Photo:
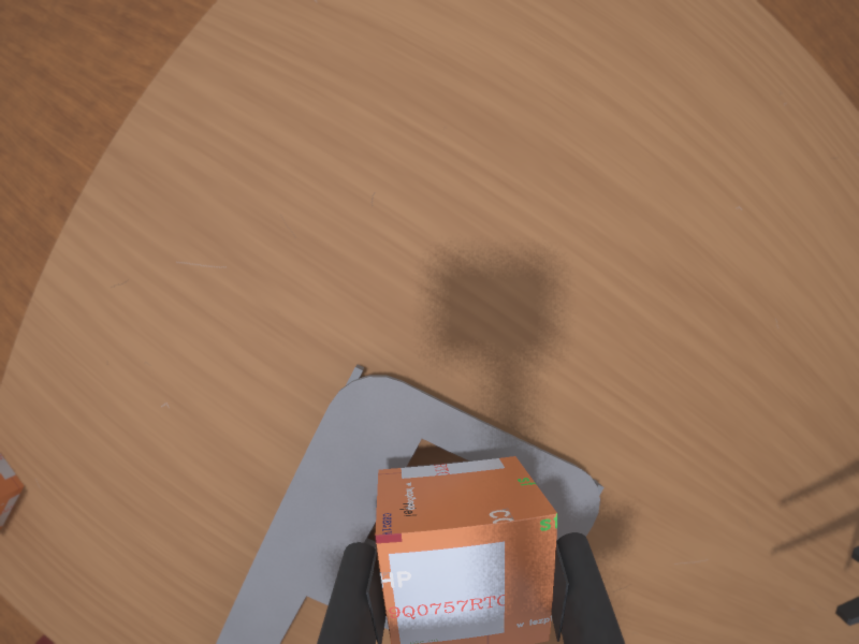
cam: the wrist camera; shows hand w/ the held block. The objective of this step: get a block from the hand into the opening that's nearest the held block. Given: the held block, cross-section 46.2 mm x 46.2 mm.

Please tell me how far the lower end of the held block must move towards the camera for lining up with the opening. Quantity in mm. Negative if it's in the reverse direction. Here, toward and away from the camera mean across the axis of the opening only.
-4.1
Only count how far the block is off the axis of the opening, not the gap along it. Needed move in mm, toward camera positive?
-4.1 mm
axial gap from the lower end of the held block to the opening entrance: 12.4 mm
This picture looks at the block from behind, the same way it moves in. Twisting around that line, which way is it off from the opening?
Counterclockwise.
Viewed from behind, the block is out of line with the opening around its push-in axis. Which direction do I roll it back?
Clockwise
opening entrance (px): (448, 518)
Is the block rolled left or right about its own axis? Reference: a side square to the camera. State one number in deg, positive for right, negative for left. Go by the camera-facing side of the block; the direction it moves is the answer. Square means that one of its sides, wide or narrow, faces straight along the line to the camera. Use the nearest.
+10
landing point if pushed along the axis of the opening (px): (447, 508)
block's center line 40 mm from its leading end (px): (469, 590)
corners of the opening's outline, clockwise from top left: (421, 438), (533, 489), (472, 586), (363, 542)
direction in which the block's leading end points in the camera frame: [-0.08, -0.08, 0.99]
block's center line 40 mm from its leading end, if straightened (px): (467, 585)
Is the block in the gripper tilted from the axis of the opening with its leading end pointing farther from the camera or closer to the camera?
closer
